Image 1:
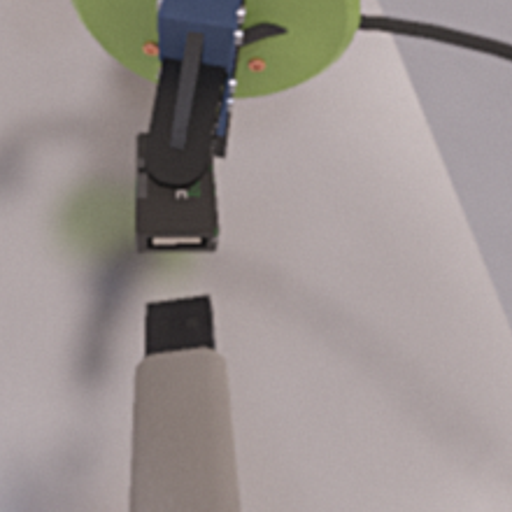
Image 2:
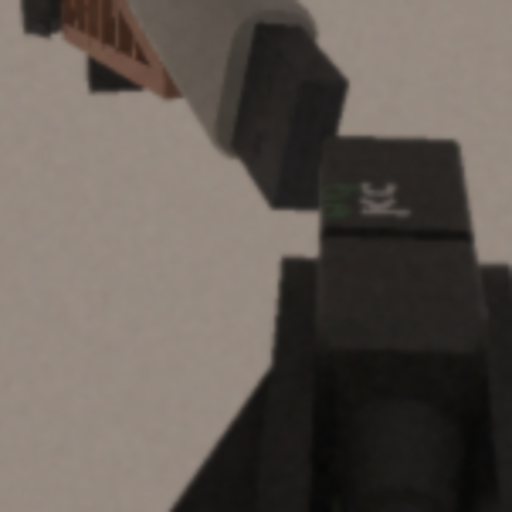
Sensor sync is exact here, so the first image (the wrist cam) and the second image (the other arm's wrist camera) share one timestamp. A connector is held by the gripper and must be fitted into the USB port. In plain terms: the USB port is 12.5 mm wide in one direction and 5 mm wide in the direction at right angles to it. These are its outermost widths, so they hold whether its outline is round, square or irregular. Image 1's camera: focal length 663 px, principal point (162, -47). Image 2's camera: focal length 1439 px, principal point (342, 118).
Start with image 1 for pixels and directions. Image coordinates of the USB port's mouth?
(177, 242)
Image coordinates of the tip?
(179, 306)
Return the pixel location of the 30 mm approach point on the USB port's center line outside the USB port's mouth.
(182, 416)
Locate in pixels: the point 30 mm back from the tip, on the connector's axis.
(184, 488)
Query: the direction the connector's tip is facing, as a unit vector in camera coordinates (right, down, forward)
[0.00, -0.36, 0.93]
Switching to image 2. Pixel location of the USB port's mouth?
(385, 241)
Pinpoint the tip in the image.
(310, 147)
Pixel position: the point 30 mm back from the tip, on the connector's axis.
(210, 10)
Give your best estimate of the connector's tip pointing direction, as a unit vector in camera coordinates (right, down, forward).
[0.35, 0.43, -0.83]
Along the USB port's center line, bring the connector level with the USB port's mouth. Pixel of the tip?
(305, 236)
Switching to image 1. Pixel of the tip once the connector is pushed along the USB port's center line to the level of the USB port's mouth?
(176, 229)
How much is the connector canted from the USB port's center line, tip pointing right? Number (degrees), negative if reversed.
0
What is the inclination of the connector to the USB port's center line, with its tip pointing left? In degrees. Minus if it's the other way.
0
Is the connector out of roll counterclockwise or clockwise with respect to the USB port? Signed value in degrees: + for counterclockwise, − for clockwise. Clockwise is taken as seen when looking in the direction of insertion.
11
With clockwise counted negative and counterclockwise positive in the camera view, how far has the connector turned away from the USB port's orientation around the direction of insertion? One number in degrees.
+11°
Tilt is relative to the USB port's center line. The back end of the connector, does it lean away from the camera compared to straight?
No
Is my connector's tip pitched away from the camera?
Yes.
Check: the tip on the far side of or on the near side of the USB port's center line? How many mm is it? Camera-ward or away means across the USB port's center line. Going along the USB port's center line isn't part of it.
near side, 5.8 mm
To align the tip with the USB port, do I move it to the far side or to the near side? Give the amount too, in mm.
far side, 5.8 mm
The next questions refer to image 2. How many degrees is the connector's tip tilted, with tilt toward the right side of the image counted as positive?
21°
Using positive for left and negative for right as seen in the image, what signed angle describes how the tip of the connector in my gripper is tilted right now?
-21°
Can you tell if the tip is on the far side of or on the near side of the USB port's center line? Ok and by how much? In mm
near side, 0.3 mm
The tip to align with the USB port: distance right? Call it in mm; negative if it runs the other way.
5.8
